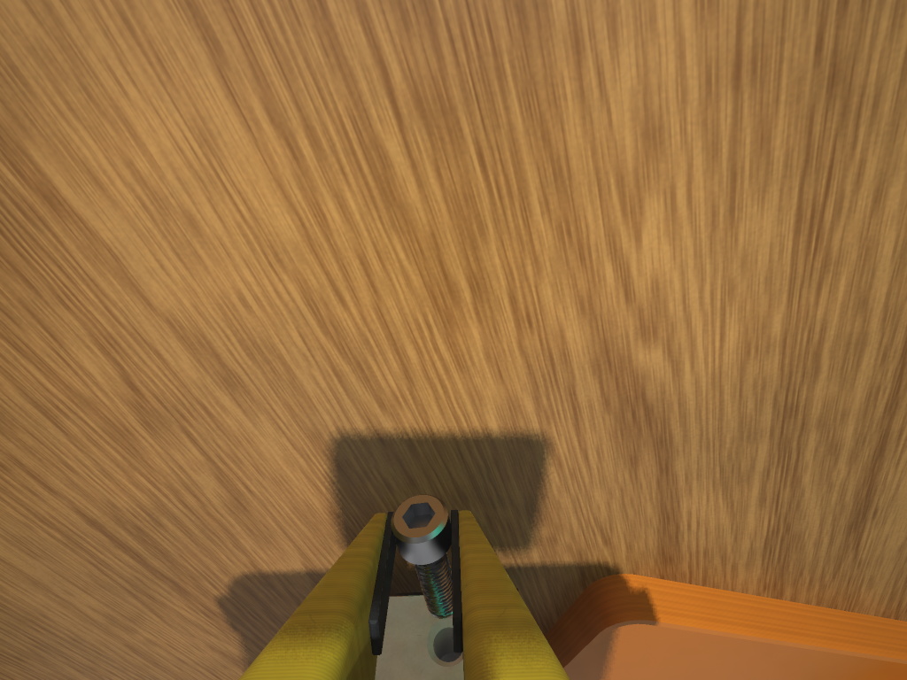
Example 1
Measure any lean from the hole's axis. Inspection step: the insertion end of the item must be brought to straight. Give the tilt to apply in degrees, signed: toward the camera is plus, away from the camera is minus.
-5°

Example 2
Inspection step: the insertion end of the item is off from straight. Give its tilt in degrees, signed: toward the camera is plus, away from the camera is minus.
5°

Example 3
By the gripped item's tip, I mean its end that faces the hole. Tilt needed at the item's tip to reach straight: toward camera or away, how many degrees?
Away, 5°

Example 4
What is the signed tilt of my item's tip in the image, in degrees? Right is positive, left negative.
4°
